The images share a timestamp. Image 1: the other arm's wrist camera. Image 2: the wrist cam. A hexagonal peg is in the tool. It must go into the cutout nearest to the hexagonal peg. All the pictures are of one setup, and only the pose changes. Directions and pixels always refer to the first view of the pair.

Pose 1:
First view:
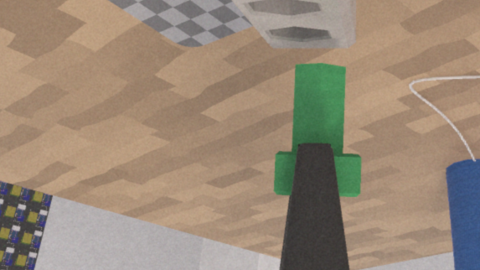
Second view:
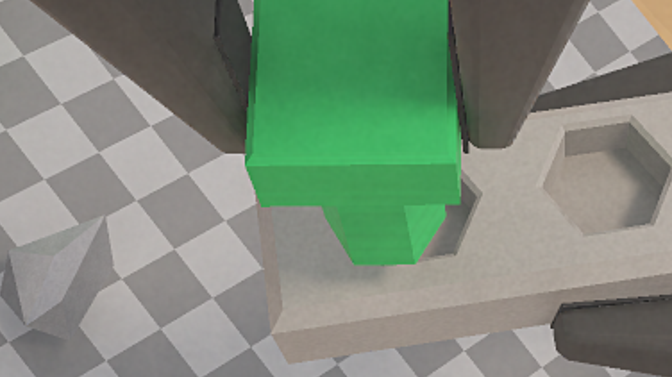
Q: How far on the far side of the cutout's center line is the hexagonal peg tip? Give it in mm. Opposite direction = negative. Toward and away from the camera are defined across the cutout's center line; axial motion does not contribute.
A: 3

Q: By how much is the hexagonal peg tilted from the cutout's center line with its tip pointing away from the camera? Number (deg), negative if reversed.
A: 1

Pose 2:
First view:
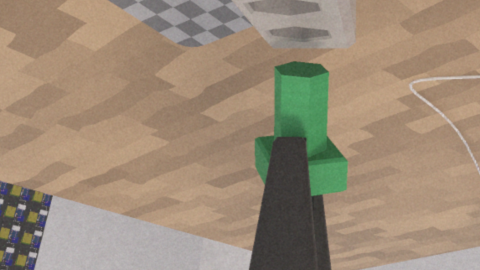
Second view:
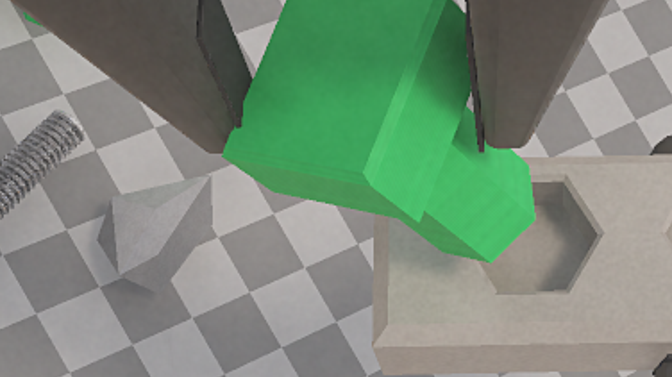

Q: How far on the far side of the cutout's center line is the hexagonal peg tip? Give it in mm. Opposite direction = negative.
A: 6

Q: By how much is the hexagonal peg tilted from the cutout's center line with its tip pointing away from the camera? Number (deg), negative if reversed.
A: -27
